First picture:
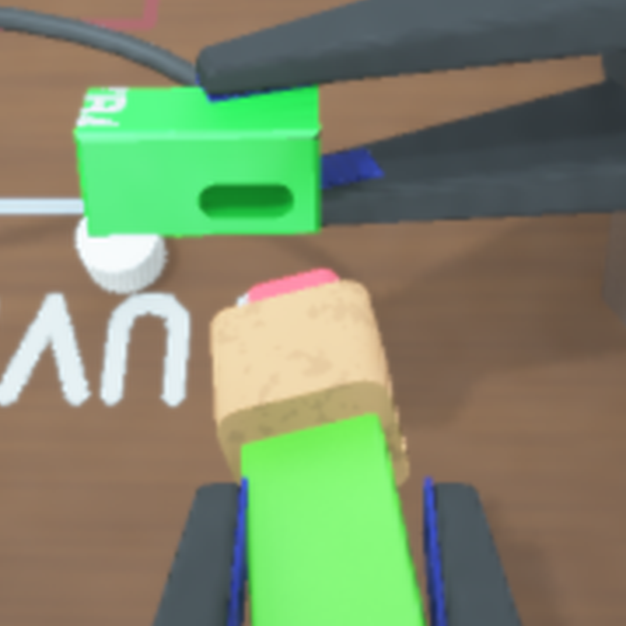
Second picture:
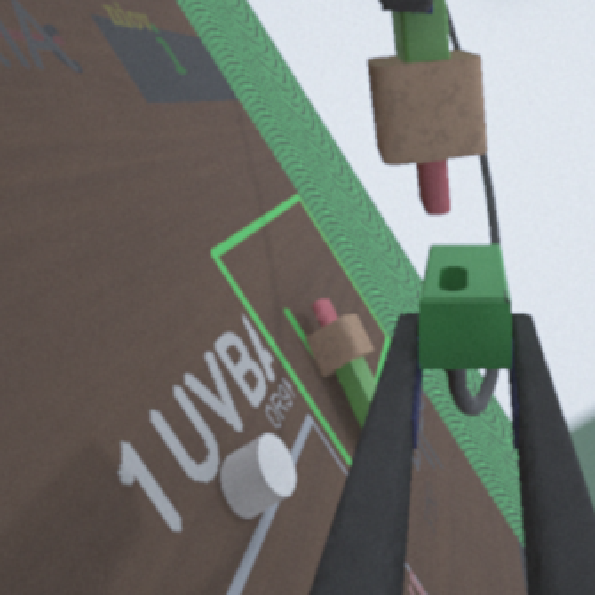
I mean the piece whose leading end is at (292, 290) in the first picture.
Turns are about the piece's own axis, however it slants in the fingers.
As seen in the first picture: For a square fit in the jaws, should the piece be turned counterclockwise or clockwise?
clockwise
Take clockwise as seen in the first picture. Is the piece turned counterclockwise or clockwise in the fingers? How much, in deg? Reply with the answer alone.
counterclockwise, 12°
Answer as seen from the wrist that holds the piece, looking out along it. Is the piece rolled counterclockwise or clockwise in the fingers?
counterclockwise
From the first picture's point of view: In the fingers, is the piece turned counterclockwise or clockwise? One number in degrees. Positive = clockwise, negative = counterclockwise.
-12
